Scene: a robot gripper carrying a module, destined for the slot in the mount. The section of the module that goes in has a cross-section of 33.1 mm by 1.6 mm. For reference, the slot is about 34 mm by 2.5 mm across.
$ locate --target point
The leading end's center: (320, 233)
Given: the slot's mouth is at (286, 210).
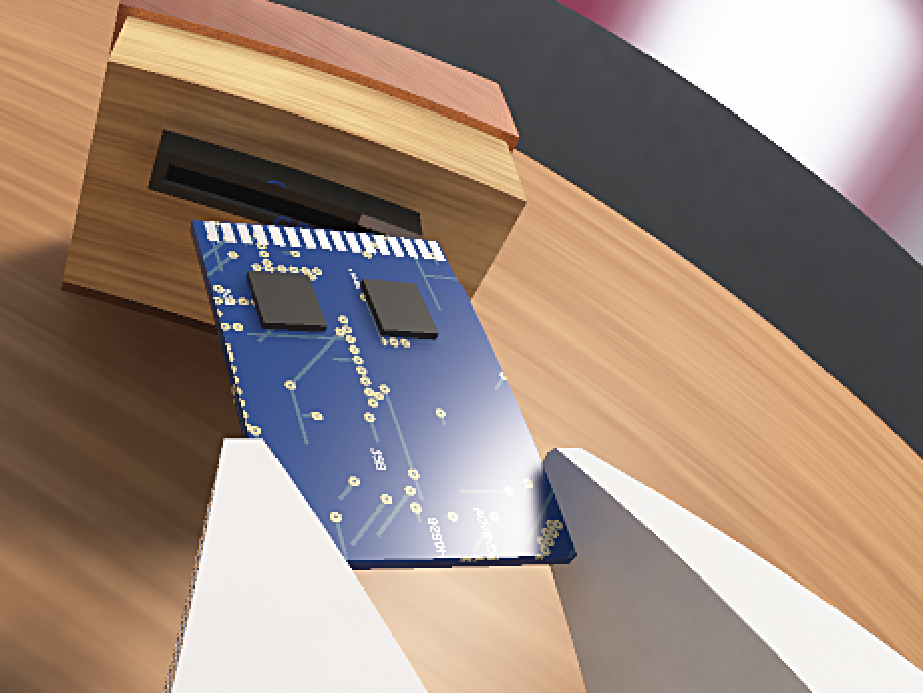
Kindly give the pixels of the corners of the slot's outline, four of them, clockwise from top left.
(169, 166), (404, 242), (397, 256), (165, 181)
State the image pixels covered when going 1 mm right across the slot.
7.3
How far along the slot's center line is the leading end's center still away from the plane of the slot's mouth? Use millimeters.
12.2 mm
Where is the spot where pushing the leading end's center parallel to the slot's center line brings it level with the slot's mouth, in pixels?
(319, 183)
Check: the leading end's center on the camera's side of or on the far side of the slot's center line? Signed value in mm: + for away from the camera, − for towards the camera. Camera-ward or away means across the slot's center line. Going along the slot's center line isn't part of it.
-4.6
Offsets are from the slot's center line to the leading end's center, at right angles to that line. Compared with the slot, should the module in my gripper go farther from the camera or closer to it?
It should go farther from the camera.
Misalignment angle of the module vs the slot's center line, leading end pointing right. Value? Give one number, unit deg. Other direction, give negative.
-16
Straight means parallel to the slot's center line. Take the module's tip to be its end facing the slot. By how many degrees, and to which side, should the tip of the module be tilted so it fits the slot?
16° to the right
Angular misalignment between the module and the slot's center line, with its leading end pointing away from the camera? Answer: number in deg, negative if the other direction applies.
-7
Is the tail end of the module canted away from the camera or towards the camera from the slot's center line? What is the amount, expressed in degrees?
Away, 7°
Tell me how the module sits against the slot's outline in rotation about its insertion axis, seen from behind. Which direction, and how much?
Counterclockwise, 4 degrees
